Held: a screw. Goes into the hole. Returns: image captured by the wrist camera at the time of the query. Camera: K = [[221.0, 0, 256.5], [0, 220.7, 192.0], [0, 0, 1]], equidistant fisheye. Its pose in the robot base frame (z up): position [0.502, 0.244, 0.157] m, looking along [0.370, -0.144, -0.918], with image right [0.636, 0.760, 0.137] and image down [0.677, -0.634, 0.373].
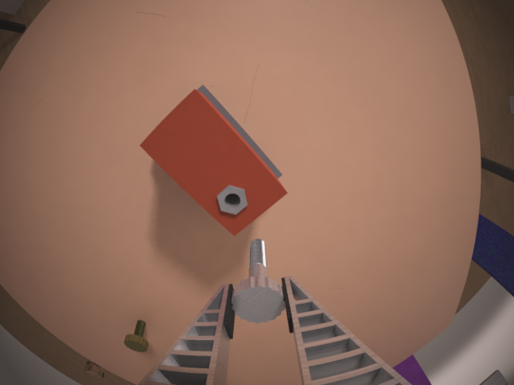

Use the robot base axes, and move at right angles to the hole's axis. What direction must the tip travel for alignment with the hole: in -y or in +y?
+y

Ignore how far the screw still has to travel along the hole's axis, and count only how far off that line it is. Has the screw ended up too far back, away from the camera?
Yes

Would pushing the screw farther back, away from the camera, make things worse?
Yes

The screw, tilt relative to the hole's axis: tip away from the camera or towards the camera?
Away

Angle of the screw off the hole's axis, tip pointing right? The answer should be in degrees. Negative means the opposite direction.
6.5

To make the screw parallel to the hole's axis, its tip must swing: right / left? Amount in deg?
Left, 6.5 degrees

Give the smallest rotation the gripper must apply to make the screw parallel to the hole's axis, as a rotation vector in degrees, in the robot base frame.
[-1, 10, 0]

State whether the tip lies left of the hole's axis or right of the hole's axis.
Right

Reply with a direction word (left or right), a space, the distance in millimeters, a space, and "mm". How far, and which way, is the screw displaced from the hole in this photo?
right 9 mm

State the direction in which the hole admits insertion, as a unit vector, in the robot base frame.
[0.00, 0.00, -1.00]

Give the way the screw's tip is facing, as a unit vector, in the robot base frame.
[0.18, 0.02, -0.98]

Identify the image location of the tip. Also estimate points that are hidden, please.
[257, 244]

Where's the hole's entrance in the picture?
[232, 200]

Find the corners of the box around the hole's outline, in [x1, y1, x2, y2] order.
[224, 193, 240, 208]

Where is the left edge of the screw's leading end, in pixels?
[250, 245]

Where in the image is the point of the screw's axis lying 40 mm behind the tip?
[258, 293]

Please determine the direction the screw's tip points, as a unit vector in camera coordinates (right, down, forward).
[-0.01, -0.26, 0.97]

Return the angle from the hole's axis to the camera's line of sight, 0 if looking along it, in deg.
24.1 degrees

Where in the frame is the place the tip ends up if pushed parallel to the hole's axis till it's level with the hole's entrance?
[255, 237]

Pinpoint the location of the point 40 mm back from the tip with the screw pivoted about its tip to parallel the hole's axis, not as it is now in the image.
[271, 301]
